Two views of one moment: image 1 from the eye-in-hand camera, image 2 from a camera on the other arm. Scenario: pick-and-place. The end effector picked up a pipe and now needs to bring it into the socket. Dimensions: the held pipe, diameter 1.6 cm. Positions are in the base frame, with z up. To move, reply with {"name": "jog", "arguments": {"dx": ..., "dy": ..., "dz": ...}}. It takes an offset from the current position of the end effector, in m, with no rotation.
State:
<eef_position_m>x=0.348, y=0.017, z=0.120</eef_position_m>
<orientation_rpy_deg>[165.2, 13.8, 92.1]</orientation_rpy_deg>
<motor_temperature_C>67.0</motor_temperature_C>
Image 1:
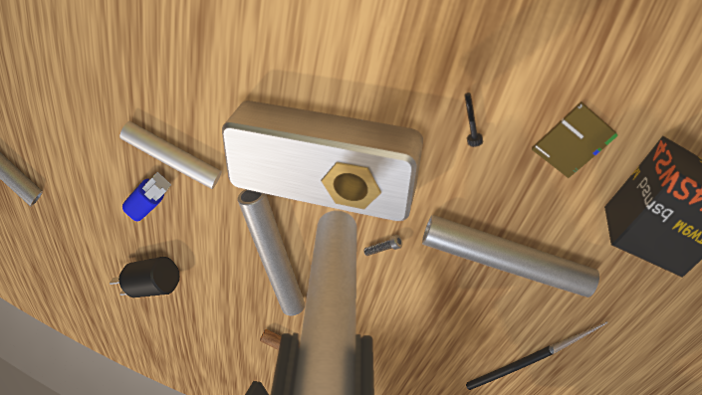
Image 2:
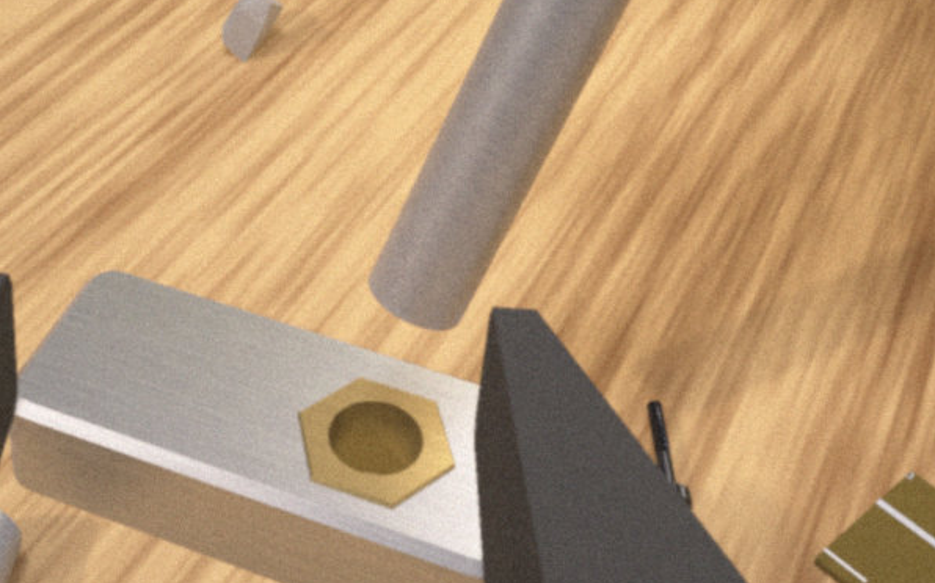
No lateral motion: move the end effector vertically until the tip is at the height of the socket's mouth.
{"name": "jog", "arguments": {"dx": 0.000, "dy": 0.000, "dz": -0.030}}
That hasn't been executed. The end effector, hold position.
{"name": "jog", "arguments": {"dx": 0.000, "dy": 0.000, "dz": 0.000}}
